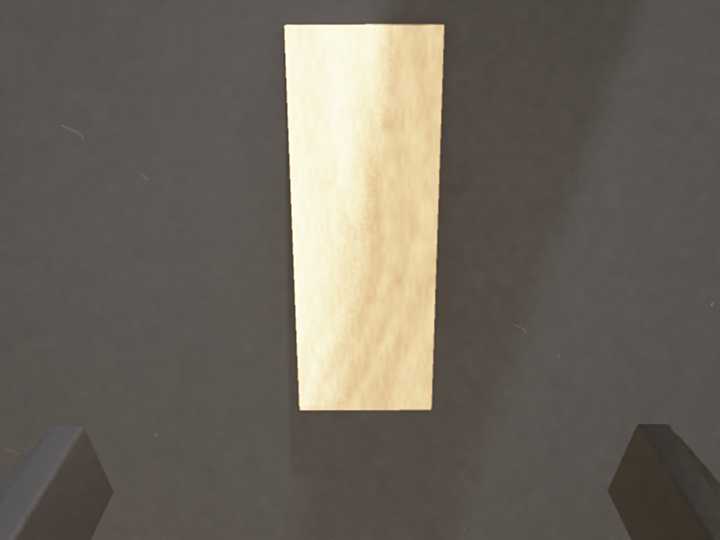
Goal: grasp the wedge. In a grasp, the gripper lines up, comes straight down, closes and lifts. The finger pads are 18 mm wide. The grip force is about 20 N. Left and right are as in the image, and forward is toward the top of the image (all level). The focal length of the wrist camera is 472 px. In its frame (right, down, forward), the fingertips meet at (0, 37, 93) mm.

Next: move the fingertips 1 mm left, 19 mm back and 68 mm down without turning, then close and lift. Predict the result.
It's held firmly, and lifts cleanly.

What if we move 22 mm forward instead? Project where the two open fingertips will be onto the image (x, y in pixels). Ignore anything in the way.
(64, 378) and (656, 376)

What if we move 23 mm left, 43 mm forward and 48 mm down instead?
(44, 167) and (477, 166)

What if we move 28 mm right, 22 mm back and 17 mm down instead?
(269, 457) and (676, 456)

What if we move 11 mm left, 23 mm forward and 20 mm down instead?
(58, 305) and (552, 304)

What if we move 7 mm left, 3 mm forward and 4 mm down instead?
(72, 434) and (581, 433)
